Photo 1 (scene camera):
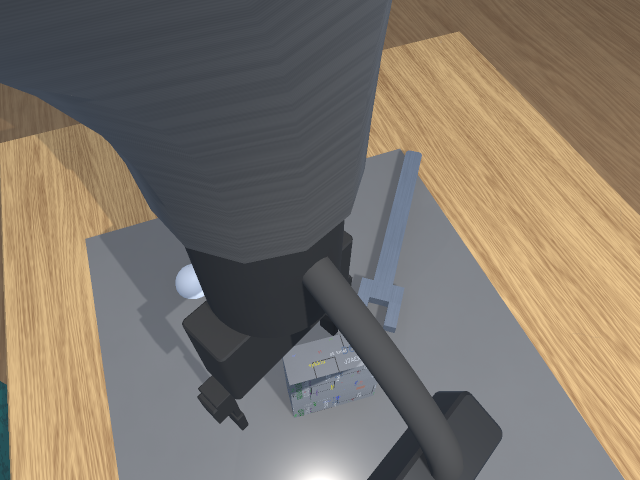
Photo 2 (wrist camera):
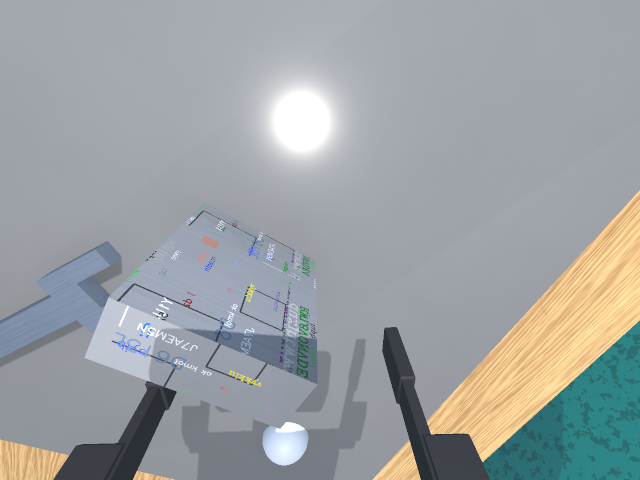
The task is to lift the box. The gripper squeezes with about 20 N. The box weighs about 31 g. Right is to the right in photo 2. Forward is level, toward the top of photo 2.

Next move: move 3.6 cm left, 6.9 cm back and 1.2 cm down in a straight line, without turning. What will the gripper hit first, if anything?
Nothing
